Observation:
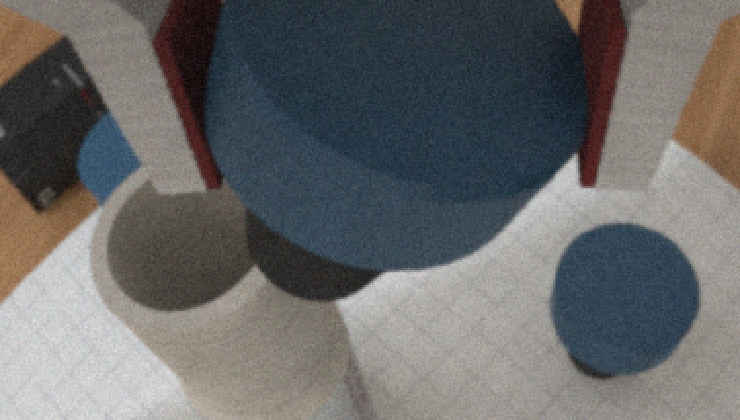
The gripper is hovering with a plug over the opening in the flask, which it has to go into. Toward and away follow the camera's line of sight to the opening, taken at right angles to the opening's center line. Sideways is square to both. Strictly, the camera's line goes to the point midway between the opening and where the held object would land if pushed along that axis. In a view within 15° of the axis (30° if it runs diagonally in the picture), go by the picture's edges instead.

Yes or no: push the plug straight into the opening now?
No. Swing the plug's top 19° left and 12° farther from the camera, pivoting on its lower end. Shift the plug 17.5 mm left and 15.9 mm farther from the camera. Then slide it straight in.

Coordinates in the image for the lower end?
[317, 235]

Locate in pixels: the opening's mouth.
[185, 231]

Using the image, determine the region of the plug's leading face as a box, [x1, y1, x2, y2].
[246, 173, 386, 301]

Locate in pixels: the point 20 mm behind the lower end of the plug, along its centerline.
[353, 160]

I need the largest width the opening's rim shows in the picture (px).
173

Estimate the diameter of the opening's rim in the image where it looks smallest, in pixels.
137

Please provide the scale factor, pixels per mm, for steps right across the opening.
6.3

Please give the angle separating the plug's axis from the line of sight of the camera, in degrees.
30

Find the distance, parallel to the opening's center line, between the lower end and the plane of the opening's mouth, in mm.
6.7 mm

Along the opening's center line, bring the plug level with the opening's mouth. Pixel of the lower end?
[324, 257]
